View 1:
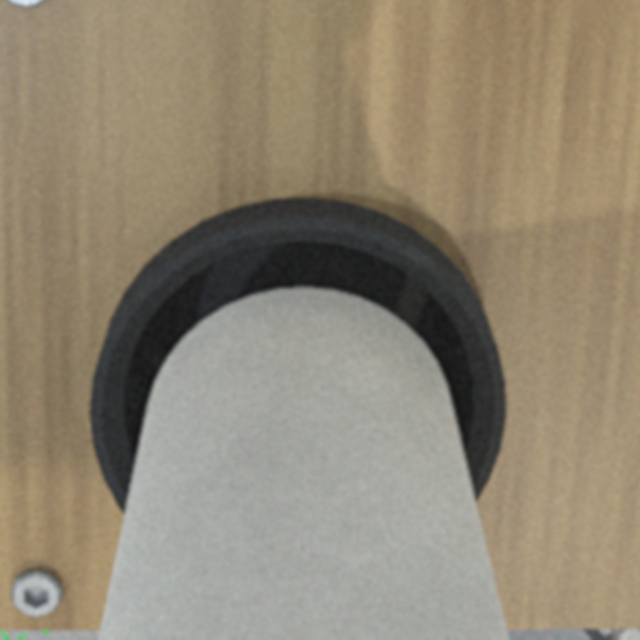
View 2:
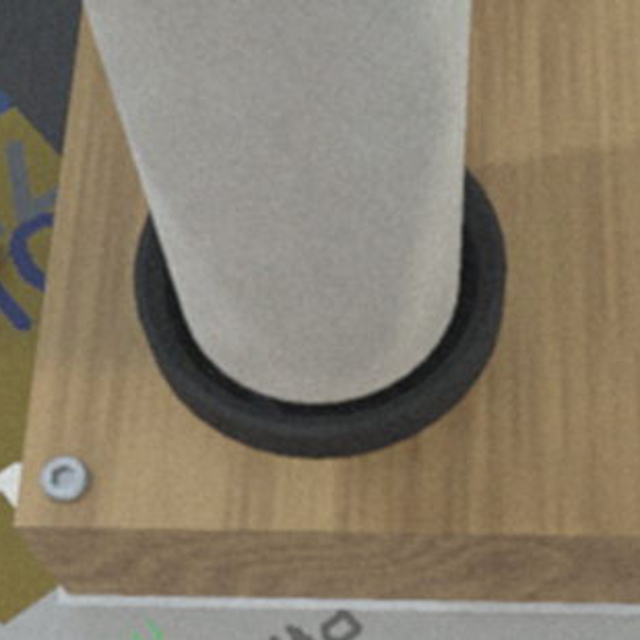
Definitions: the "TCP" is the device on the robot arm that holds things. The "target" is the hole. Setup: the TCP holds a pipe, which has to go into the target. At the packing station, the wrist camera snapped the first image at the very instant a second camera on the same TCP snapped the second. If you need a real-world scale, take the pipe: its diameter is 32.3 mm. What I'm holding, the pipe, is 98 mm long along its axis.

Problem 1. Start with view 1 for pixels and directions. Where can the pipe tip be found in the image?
(300, 430)
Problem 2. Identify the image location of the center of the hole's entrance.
(300, 414)
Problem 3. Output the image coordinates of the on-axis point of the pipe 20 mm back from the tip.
(302, 533)
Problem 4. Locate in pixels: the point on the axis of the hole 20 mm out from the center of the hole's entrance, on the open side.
(301, 514)
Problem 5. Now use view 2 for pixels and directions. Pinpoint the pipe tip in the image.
(319, 277)
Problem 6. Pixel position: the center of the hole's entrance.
(319, 264)
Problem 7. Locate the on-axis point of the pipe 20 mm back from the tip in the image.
(306, 178)
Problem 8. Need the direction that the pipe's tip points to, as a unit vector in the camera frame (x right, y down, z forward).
[0.02, 0.38, 0.93]
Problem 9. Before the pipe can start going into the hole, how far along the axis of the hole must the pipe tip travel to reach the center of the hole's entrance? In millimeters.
0.2 mm
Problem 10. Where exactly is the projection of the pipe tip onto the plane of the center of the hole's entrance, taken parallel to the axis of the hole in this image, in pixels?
(319, 278)
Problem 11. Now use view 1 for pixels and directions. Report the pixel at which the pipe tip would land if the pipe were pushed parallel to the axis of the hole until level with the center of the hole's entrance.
(300, 429)
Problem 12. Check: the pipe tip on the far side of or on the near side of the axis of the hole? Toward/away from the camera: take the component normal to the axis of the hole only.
far side
